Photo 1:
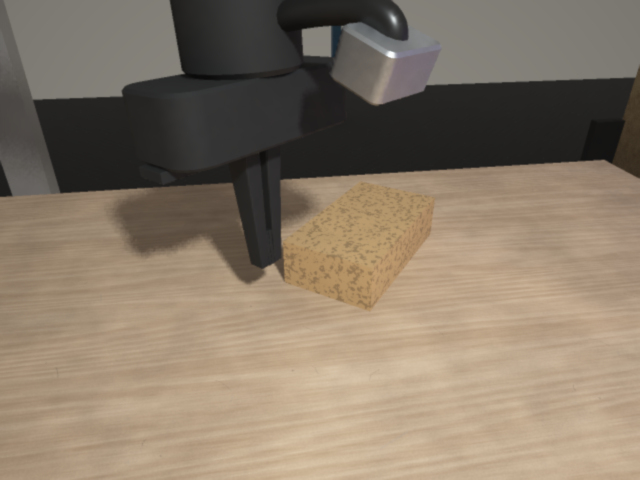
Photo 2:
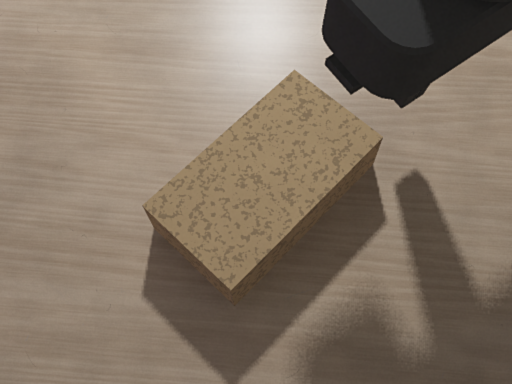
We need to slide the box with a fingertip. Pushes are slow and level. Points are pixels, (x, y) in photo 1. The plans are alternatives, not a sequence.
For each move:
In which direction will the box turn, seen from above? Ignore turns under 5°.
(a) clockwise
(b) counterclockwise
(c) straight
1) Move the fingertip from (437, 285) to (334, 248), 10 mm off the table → a
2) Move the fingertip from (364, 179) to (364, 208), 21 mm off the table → c
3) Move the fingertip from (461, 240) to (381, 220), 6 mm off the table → b
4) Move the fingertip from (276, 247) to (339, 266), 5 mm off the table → b
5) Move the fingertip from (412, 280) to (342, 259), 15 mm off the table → a
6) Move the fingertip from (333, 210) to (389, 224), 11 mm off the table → a
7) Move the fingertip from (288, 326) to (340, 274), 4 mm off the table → c
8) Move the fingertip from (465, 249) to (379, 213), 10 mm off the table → b
